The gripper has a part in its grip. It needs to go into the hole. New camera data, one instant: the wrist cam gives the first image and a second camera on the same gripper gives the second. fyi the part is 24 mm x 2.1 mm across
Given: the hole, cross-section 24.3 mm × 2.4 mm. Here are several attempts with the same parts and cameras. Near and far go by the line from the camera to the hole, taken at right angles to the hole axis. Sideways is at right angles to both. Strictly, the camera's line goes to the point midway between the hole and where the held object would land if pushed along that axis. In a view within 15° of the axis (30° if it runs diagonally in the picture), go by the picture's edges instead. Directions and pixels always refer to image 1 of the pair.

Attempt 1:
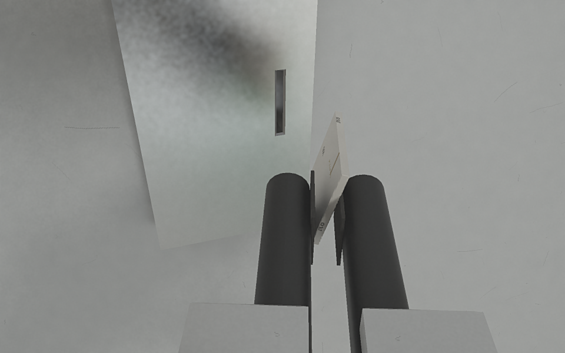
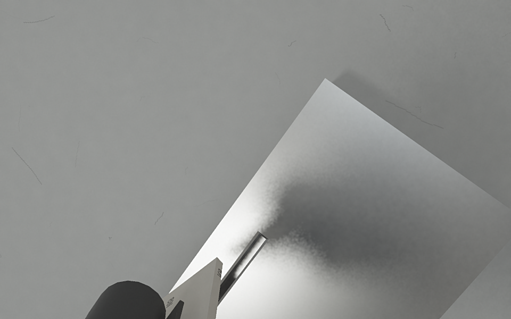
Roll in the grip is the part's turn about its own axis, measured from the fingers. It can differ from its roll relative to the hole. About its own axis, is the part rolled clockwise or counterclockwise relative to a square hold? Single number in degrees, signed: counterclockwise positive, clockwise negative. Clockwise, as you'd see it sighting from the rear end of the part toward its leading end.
-16
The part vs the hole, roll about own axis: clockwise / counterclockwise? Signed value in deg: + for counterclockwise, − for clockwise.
-16

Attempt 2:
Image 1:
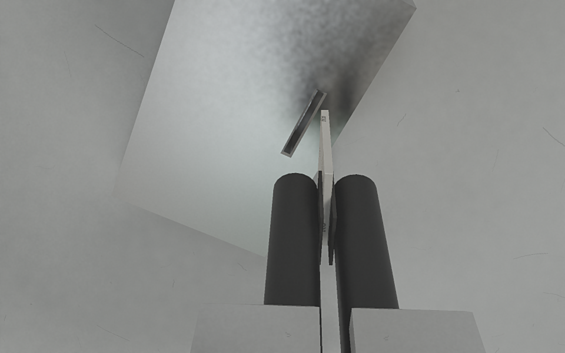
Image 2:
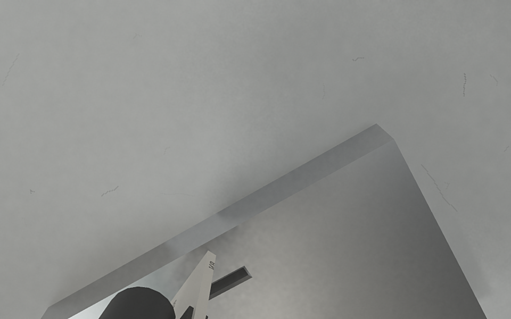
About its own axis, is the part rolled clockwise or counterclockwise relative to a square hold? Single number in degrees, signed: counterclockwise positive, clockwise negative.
0
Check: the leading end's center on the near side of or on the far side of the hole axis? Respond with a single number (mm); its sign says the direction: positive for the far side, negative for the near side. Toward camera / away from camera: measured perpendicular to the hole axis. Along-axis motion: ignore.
3
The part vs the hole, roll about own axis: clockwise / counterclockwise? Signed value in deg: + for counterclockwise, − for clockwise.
24

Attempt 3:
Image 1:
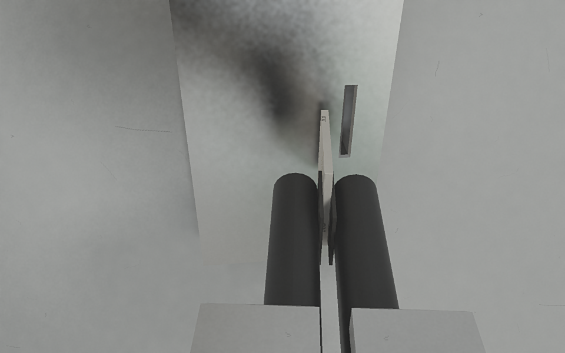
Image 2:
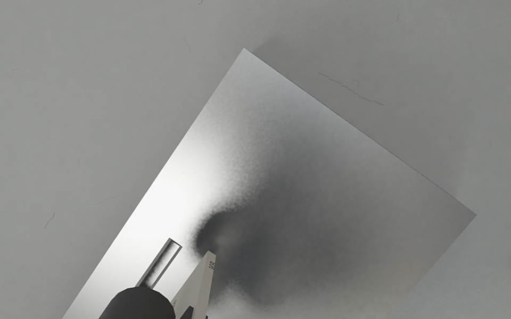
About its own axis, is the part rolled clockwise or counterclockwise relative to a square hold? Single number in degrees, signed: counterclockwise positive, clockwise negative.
0
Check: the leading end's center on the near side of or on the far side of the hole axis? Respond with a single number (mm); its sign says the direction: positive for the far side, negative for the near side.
2
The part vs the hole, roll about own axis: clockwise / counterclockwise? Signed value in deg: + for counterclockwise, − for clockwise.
0

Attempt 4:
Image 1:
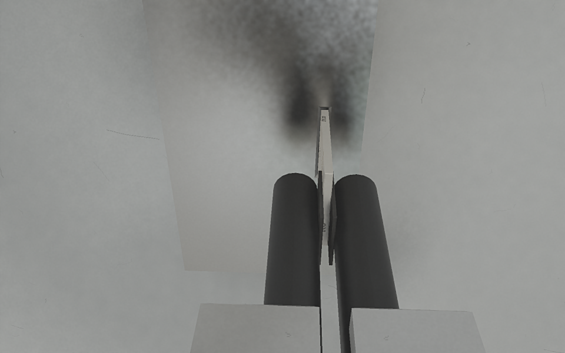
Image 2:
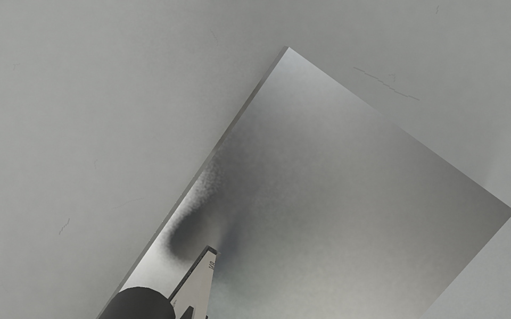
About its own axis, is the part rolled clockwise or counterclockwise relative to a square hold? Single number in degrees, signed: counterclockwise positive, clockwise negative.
0
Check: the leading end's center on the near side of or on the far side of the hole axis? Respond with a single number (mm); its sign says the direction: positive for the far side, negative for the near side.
0
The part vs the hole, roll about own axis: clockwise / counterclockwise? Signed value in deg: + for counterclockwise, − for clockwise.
0

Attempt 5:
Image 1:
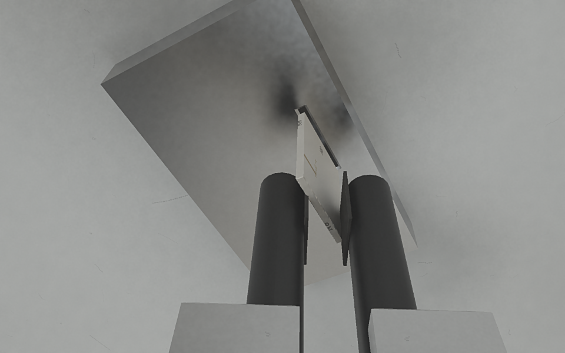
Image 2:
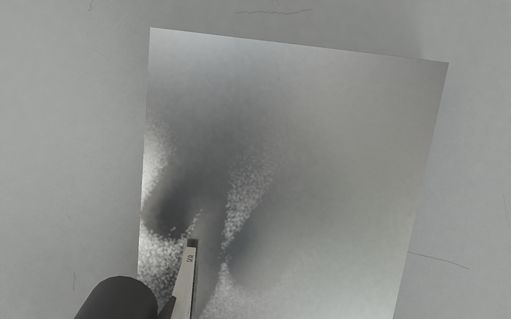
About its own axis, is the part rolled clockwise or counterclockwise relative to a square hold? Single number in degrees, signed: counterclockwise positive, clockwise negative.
28
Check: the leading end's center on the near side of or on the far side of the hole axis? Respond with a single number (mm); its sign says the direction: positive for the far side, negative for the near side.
0
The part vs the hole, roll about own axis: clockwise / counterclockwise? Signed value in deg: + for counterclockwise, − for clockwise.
0

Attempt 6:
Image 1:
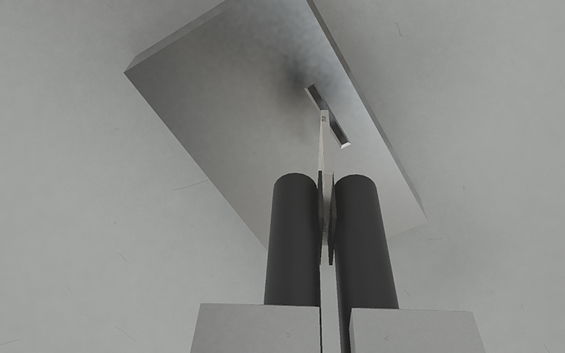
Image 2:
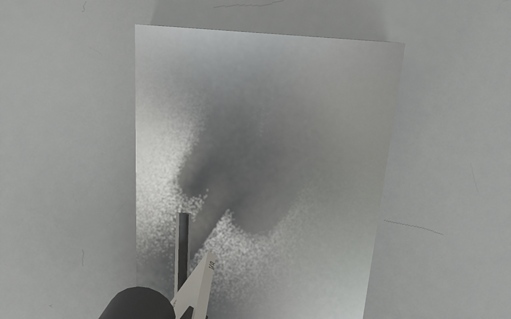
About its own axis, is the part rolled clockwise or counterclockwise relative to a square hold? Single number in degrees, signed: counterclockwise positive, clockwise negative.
0
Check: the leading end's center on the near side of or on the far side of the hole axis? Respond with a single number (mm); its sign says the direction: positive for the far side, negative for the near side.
1
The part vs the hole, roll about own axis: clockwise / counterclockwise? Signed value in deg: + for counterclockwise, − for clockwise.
-31
